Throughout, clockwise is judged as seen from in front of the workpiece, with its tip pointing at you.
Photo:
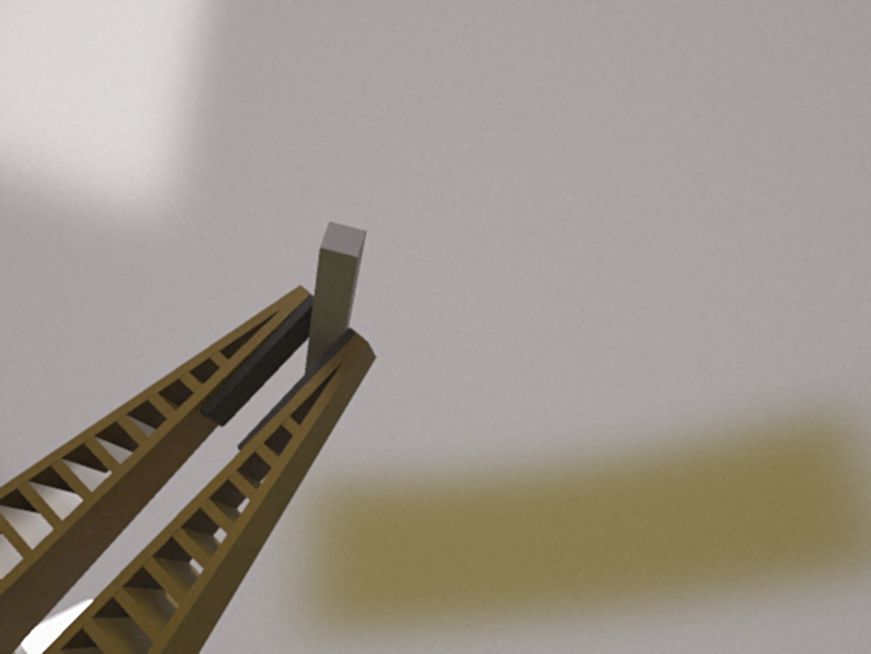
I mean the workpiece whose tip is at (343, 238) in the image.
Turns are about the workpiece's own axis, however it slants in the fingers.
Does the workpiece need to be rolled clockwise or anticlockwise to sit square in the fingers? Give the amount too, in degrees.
32° clockwise
